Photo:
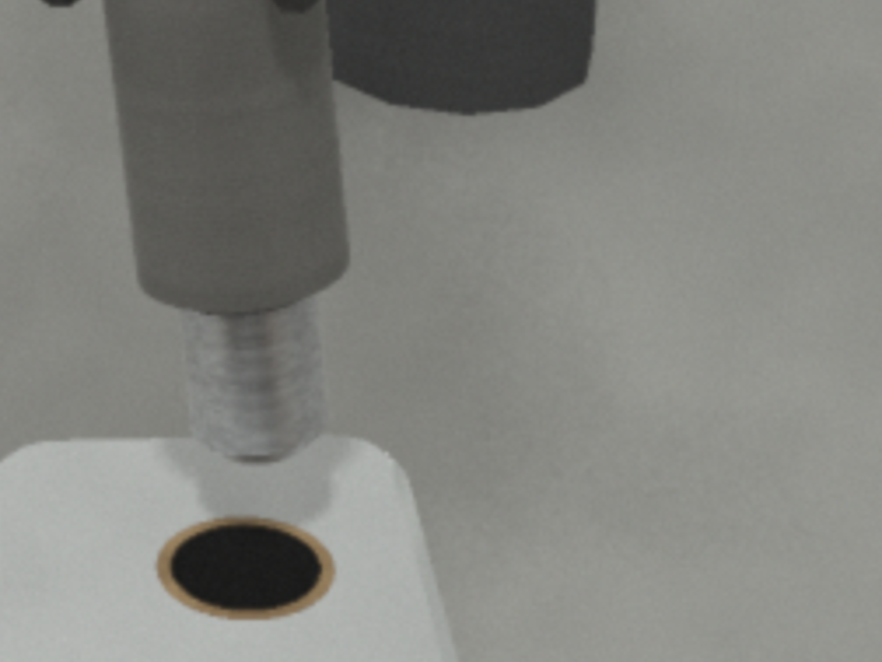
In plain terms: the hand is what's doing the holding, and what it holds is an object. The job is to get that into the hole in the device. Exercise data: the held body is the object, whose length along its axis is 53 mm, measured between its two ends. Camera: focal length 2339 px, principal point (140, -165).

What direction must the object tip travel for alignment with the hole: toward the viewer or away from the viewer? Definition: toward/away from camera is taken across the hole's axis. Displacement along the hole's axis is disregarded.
toward
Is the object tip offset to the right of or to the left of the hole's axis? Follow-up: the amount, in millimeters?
1.1 mm right
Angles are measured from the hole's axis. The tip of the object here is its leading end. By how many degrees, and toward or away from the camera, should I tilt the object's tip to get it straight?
2 degrees, away from the camera.
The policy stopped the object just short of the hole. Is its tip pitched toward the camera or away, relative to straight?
Its tip is pitched toward the camera.
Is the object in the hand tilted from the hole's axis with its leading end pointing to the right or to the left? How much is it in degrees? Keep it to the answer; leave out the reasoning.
7 degrees right
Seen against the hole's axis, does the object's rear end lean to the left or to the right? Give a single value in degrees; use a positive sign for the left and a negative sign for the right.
7
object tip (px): (262, 439)
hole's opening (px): (245, 566)
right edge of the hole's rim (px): (321, 569)
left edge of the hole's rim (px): (169, 564)
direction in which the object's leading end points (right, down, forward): [0.11, 0.97, 0.23]
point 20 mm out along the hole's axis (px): (248, 321)
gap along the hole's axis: 8.2 mm
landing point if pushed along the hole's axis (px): (261, 536)
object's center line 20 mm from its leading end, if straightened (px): (266, 191)
